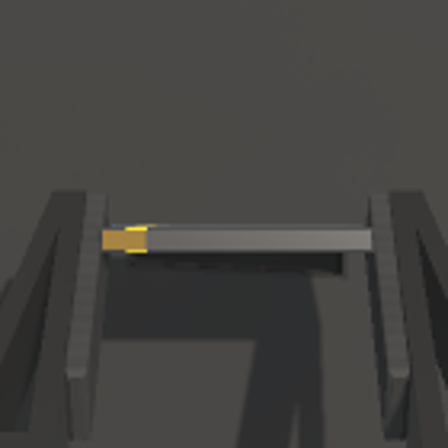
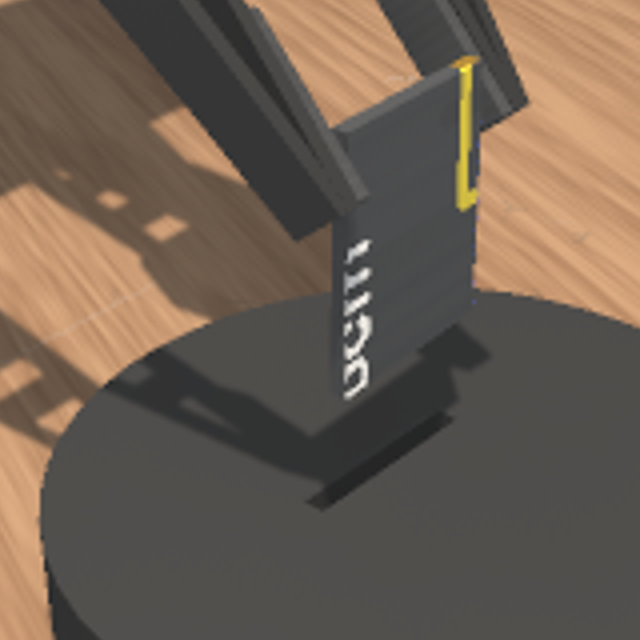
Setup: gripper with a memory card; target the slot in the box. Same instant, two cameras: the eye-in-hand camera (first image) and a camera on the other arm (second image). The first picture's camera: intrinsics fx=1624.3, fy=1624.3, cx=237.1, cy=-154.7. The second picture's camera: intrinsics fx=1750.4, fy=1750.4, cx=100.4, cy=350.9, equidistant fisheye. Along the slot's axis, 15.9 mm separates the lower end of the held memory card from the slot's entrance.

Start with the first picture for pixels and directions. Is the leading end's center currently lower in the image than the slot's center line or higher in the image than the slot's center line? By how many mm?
3.1 mm higher

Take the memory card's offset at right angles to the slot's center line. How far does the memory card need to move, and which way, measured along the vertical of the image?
3.1 mm toward the bottom

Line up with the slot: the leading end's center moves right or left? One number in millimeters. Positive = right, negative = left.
-0.2

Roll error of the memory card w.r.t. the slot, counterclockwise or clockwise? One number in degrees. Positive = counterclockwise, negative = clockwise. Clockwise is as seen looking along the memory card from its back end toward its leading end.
3

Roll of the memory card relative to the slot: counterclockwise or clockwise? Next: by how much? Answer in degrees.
3° counterclockwise
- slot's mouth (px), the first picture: [236, 257]
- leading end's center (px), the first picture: [238, 234]
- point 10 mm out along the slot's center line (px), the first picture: [236, 261]
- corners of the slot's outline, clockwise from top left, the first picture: [131, 240], [343, 250], [342, 275], [129, 264]
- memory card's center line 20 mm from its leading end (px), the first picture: [237, 237]
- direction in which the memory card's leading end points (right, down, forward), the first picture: [0.01, 0.22, 0.98]
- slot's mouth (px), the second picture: [383, 456]
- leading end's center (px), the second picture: [404, 351]
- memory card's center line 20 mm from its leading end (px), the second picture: [408, 193]
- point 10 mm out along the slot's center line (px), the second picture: [383, 385]
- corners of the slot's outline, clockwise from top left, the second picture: [304, 498], [438, 407], [456, 416], [322, 508]
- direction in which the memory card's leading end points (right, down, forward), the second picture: [0.07, 0.84, 0.53]
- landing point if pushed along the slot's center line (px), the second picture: [402, 466]
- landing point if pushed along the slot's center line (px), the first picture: [238, 230]

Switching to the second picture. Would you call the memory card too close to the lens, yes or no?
Yes

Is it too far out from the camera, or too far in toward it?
Too far in toward the camera, 2.0 mm.
